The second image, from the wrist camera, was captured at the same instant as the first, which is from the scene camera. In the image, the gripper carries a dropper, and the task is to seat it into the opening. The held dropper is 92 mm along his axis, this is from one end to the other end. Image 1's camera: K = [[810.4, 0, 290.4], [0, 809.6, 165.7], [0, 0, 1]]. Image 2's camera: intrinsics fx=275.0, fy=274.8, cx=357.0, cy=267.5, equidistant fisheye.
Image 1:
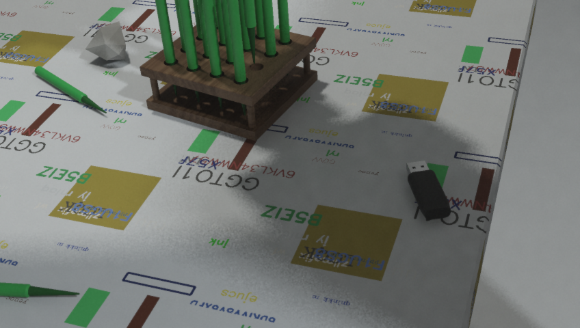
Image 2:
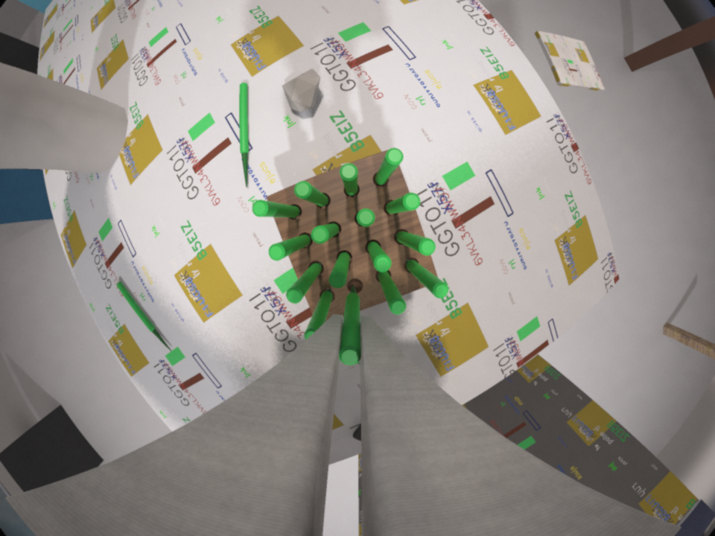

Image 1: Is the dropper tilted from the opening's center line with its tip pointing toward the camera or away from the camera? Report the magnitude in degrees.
0.3° away
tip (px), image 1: (254, 63)
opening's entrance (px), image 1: (256, 66)
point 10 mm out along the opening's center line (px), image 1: (255, 54)
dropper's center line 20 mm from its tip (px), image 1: (251, 37)
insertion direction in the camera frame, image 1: [0.06, 0.79, 0.61]
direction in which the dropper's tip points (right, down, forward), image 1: [0.05, 0.79, 0.61]
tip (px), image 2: (353, 285)
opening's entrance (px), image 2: (355, 285)
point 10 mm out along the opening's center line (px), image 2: (354, 289)
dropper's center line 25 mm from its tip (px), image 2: (352, 297)
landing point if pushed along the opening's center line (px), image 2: (353, 284)
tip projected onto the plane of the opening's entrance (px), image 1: (254, 67)
